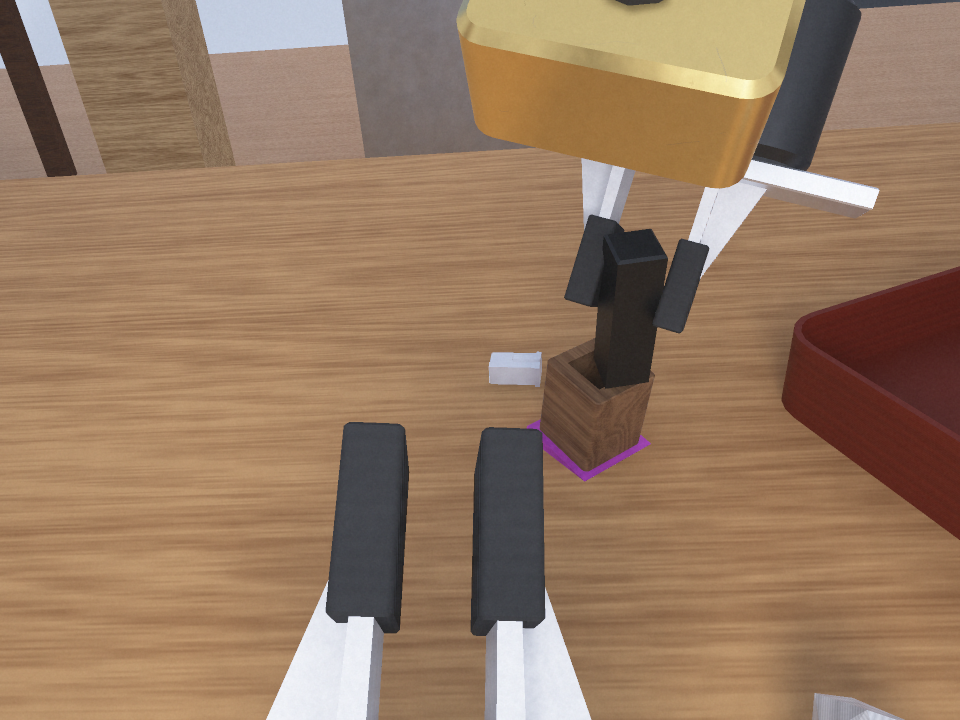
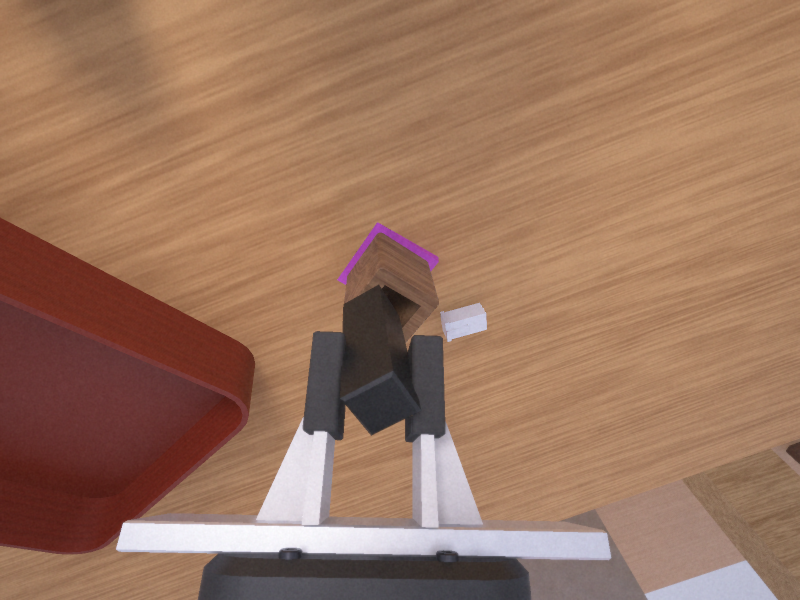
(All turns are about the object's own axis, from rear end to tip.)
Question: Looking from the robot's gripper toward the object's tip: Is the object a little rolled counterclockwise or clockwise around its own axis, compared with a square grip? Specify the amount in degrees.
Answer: 32.3 deg counterclockwise
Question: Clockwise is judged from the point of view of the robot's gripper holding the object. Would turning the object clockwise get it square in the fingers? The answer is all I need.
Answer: Yes
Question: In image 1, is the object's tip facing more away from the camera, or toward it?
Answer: Away
